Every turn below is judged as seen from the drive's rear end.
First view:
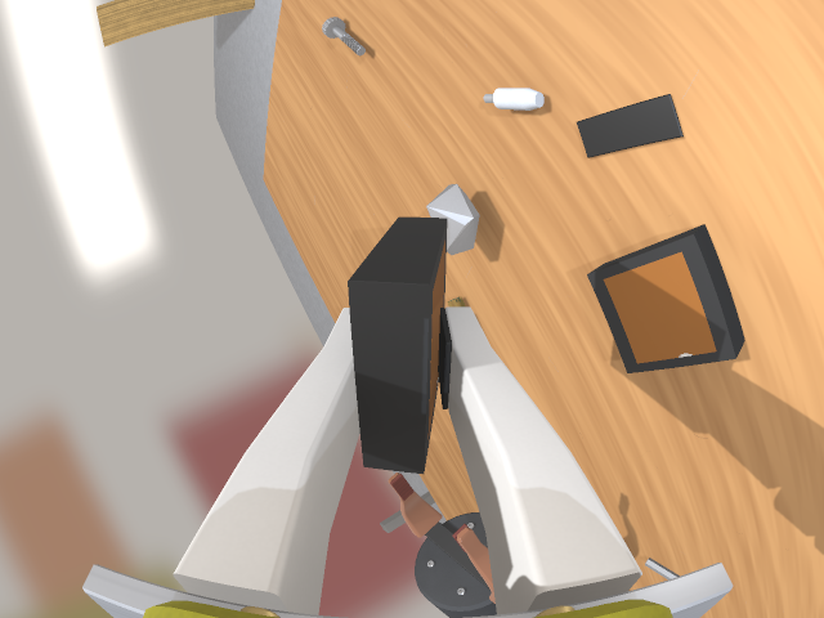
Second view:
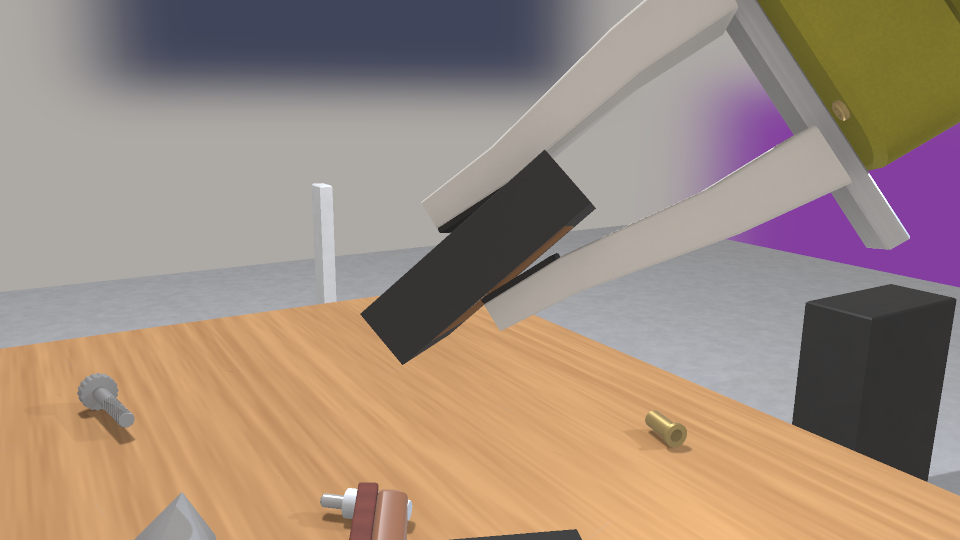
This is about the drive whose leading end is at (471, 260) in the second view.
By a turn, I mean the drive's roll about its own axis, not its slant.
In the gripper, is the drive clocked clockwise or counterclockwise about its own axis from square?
Clockwise
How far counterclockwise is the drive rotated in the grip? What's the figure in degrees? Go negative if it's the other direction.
-8.8
